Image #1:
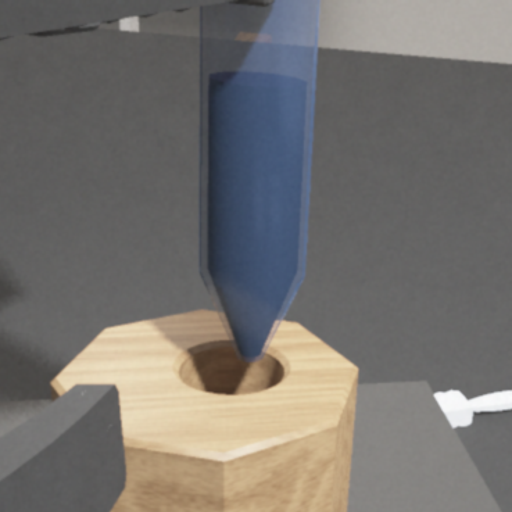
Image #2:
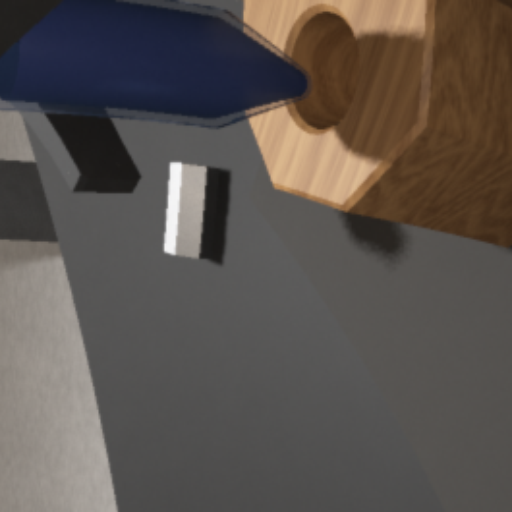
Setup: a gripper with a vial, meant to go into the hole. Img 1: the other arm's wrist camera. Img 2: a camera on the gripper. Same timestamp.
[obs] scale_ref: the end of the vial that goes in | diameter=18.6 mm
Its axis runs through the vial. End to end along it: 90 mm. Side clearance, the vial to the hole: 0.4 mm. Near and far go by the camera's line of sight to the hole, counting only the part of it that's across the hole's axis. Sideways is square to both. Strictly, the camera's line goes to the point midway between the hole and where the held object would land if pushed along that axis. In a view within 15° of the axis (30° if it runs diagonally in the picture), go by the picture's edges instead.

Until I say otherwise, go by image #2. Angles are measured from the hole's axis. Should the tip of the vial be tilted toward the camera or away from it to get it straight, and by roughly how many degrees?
Toward the camera, 2°

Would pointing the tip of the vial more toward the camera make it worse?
No

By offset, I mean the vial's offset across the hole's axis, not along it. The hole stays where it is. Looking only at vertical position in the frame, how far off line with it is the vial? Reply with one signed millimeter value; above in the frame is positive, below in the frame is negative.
-3.1 mm

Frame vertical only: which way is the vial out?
Toward the bottom

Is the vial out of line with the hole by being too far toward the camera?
No

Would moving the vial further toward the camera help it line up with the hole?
Yes
